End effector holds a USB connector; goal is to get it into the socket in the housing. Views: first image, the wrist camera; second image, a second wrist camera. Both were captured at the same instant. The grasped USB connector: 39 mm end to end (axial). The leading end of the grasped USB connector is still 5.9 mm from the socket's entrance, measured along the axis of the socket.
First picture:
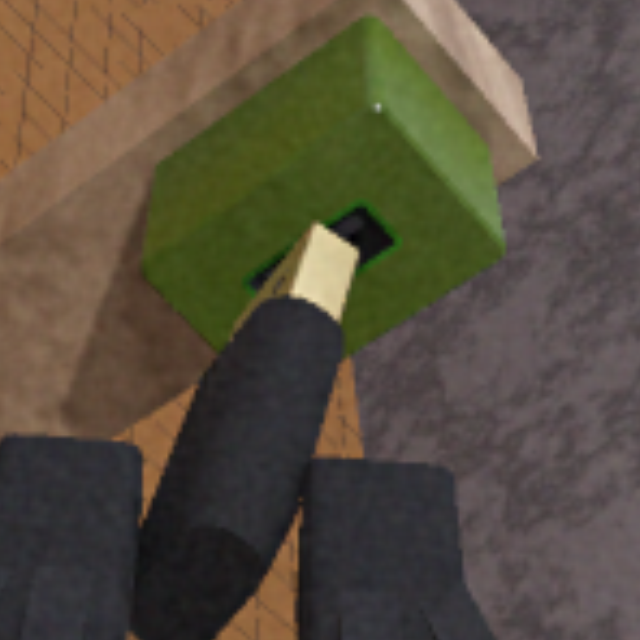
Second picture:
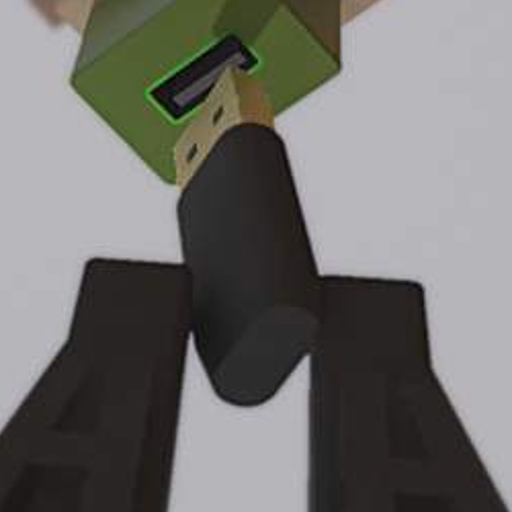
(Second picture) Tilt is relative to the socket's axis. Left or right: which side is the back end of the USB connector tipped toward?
Right
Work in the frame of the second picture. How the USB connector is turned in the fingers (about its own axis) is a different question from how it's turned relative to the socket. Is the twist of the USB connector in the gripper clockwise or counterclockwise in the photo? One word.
clockwise
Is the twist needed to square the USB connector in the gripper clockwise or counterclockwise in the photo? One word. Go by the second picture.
counterclockwise
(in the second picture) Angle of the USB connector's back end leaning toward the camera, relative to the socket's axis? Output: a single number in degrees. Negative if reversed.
-0.1
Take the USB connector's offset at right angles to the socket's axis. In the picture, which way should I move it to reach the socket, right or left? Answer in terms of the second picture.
left
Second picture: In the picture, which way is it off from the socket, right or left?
right
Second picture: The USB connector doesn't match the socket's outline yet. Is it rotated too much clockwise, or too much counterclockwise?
It's rotated too much counterclockwise.
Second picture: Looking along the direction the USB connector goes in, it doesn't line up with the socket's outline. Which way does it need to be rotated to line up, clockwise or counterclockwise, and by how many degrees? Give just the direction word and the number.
clockwise 18.8
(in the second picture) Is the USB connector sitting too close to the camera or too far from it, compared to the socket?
Too far
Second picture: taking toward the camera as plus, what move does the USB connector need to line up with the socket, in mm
+1 mm
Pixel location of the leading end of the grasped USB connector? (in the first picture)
(297, 286)
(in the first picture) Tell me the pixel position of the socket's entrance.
(320, 262)
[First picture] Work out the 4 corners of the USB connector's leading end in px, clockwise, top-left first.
(314, 219), (361, 250), (280, 351), (235, 321)
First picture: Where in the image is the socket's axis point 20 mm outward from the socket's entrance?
(321, 400)
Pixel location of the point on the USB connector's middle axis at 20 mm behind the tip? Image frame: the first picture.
(250, 424)
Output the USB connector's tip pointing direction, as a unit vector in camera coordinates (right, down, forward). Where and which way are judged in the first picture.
[0.24, -0.45, 0.86]
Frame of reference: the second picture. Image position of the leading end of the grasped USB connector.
(218, 114)
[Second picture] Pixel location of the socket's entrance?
(203, 77)
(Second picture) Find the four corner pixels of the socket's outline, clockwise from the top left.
(148, 92), (232, 31), (260, 62), (175, 121)
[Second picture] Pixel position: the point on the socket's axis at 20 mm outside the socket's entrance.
(189, 175)
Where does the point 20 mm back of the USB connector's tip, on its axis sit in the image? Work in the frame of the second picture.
(239, 223)
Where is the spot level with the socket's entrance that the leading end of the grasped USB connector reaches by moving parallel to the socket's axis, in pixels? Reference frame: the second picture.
(221, 87)
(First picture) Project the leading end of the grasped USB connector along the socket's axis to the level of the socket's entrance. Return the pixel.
(297, 249)
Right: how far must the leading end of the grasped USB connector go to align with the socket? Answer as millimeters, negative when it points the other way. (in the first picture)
2
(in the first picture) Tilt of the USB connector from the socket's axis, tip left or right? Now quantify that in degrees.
9.3° right
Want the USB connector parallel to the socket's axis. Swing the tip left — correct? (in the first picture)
Yes
